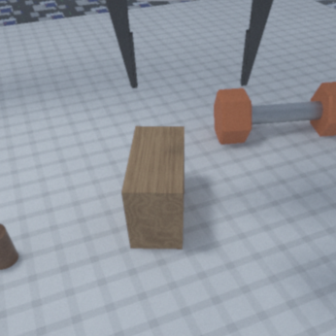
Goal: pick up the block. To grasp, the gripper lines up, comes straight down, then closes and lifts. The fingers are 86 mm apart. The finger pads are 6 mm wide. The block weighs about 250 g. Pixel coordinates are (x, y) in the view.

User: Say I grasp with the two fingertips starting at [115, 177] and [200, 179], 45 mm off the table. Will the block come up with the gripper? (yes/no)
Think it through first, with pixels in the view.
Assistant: Way in: clear.
The fingers overlap it by 27 mm from their tips.
Width at the pads: 51 mm
Once gripped, the pads press on it head-on.
Weight: about 250 g
Center of mass: [158, 185], 2 mm horizontally from the middle of where it's gripped
The pads can hold that.
Answer: yes
